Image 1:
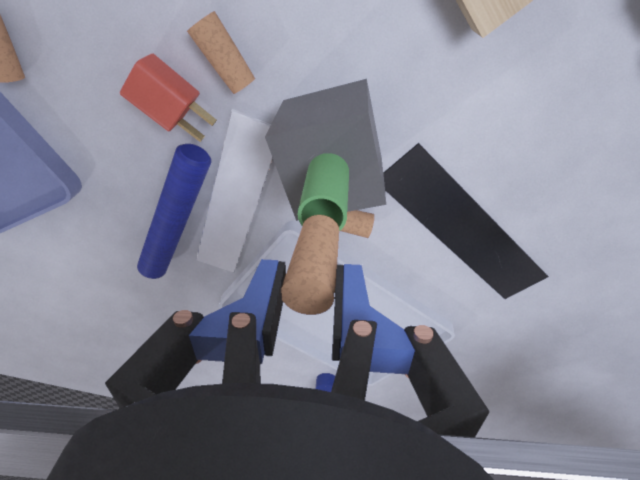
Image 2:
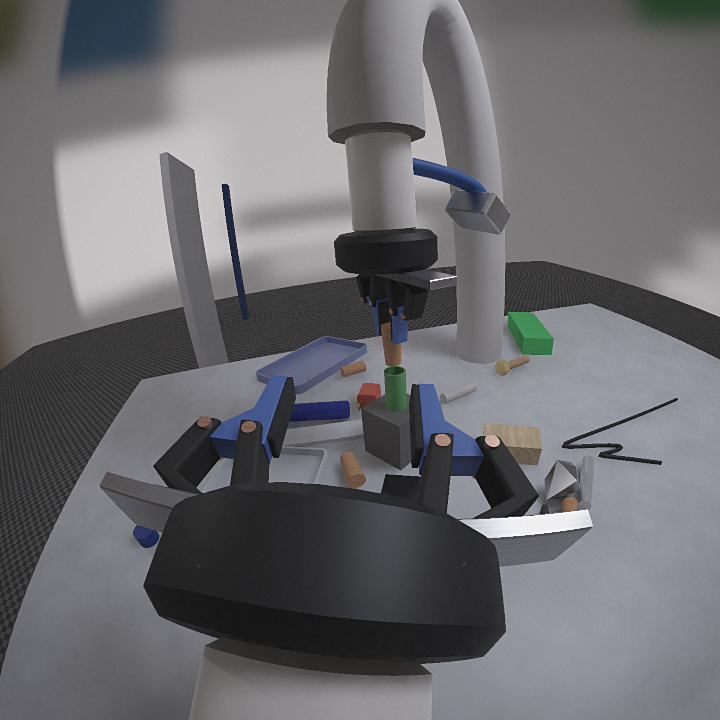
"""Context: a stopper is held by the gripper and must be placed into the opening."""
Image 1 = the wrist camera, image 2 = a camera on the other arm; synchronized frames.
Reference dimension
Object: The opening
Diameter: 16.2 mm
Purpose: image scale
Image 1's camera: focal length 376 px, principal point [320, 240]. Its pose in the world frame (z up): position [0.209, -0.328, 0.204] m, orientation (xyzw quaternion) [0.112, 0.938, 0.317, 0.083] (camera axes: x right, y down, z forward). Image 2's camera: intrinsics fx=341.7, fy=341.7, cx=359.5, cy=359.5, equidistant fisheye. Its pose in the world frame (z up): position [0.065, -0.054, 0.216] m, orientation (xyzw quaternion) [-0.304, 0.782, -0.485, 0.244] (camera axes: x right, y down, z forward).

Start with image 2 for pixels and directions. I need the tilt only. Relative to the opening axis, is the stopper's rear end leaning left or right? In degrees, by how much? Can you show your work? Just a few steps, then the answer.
Tip at [393, 363]
10 mm back along its center line: [392, 352]
If it were straight, that would be at [392, 352]
The difference has a component of 0.2 px left
At about 1.19 px/mm, that's 0.2 / 1.19 = 0.2 mm
Its rear end leans asin(0.2 / 10) = 1° that way, so its tip points right
So: 1 deg left
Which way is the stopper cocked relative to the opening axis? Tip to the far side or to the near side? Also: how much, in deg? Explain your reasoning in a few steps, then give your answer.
Tip at [393, 363]
10 mm back along its center line: [392, 352]
If it were straight, that would be at [392, 352]
The difference has a component of 0.1 px to the far side
At about 0.47 px/mm, that's 0.1 / 0.47 = 0.2 mm
Its rear end leans asin(0.2 / 10) = 1° that way, so its tip points to the near side
So: 1 deg to the near side
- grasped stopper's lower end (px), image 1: [320, 230]
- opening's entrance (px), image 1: [322, 216]
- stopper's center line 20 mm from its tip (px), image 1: [313, 266]
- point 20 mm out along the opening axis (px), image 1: [317, 249]
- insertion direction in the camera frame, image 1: [0.08, -0.61, 0.78]
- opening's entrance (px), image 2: [394, 370]
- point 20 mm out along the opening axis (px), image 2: [393, 349]
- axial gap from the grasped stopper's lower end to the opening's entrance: 7.5 mm
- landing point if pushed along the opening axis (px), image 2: [393, 371]
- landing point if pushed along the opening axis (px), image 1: [322, 218]
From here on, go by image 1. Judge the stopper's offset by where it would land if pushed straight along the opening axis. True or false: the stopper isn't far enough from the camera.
False
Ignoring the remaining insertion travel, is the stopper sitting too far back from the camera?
Yes.
